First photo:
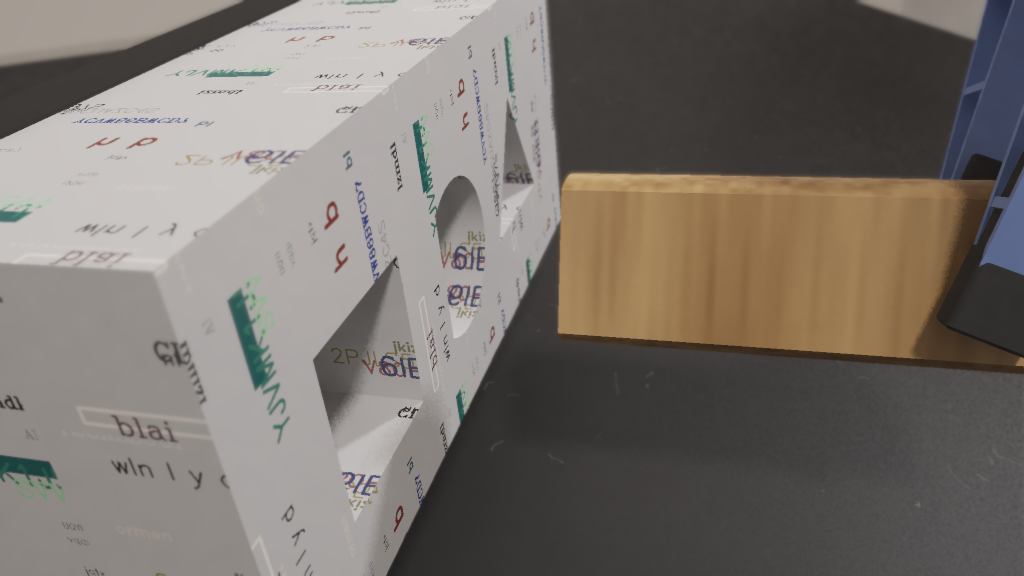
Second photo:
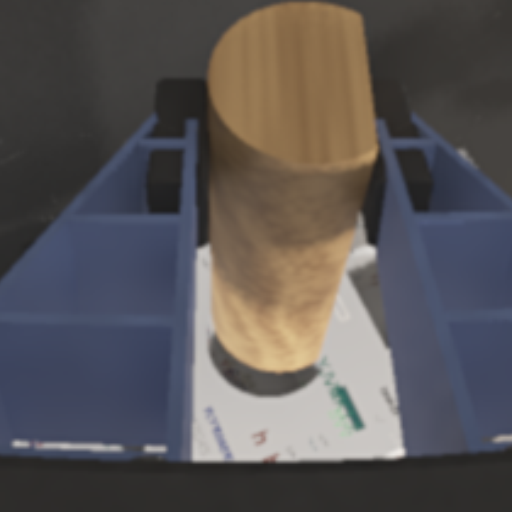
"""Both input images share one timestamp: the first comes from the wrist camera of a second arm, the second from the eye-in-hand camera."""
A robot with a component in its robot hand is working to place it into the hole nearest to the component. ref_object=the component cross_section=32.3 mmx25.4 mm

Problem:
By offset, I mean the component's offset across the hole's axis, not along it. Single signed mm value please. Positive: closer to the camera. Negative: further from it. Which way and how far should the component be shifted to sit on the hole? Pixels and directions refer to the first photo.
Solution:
-1.2
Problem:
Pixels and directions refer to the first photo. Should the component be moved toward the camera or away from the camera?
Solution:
away from the camera
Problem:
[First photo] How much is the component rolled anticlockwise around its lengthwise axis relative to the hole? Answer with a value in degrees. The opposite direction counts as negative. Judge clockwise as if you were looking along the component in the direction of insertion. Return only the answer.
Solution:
-22.4
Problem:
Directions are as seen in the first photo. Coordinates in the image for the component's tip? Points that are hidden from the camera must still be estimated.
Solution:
(570, 257)
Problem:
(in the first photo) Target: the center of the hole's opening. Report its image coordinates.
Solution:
(460, 257)
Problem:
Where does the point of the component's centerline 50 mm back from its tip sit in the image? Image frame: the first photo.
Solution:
(846, 269)
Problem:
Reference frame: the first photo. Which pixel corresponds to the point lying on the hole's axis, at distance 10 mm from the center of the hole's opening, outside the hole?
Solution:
(507, 259)
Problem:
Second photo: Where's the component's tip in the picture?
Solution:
(277, 308)
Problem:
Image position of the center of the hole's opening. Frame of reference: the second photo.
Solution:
(268, 339)
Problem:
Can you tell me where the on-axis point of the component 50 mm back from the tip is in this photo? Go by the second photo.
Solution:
(293, 206)
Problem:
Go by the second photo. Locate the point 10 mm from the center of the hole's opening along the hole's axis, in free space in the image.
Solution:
(270, 325)
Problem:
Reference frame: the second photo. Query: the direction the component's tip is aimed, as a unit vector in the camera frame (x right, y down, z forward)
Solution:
[0.00, 0.59, 0.81]
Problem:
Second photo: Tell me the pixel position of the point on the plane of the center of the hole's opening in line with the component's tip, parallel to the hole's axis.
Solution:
(273, 342)
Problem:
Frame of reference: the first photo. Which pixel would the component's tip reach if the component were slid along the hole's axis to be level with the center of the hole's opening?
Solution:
(458, 252)
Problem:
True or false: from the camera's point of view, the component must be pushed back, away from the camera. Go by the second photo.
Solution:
True
